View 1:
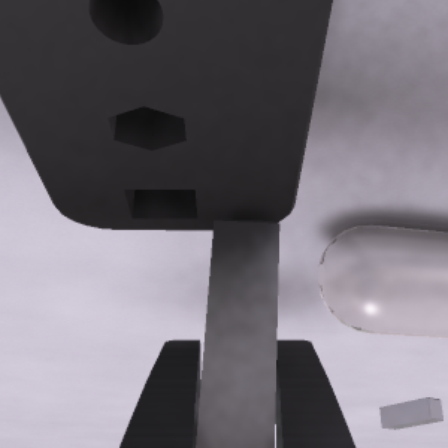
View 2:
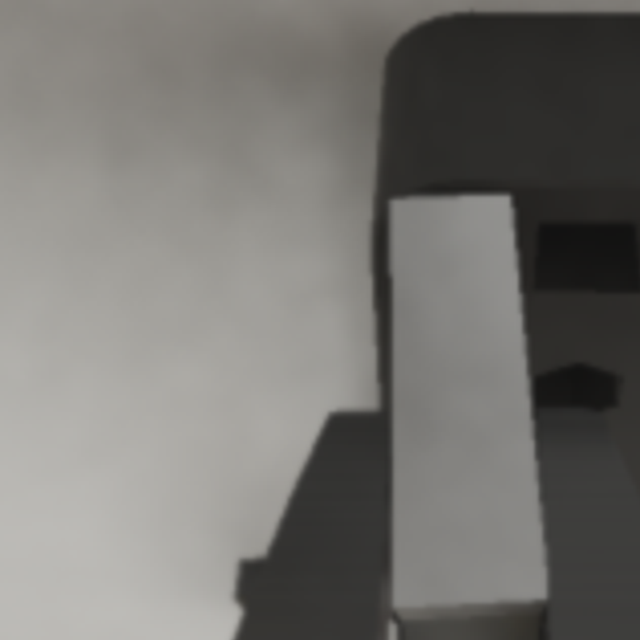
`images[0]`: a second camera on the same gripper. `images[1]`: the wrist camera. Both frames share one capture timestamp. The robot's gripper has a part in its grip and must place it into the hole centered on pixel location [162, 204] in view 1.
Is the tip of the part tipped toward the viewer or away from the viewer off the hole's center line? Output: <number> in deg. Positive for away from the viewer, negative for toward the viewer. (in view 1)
-1

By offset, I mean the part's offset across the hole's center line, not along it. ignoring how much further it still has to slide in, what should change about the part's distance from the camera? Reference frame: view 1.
make it closer

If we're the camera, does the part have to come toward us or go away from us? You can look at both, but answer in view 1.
toward us

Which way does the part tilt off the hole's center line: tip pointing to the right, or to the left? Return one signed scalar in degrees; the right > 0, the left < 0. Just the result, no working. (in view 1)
3

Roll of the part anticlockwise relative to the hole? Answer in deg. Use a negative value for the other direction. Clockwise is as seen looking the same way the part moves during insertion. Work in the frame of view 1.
1

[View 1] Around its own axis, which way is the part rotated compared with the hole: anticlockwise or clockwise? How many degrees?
Anticlockwise, 1°
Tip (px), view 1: [246, 230]
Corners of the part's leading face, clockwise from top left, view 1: [217, 218], [276, 221], [273, 242], [219, 239]
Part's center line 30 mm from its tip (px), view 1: [236, 437]
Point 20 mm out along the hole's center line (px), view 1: [152, 337]
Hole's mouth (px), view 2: [592, 258]
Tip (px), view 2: [451, 230]
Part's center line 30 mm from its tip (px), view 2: [467, 570]
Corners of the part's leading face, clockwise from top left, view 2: [398, 198], [503, 194], [501, 260], [401, 264]
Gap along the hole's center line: 2 mm
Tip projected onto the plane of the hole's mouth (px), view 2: [451, 215]
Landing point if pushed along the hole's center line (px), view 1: [246, 221]

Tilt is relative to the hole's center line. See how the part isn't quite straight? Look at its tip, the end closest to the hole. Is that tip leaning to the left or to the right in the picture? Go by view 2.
Left

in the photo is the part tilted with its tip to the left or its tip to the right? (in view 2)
left
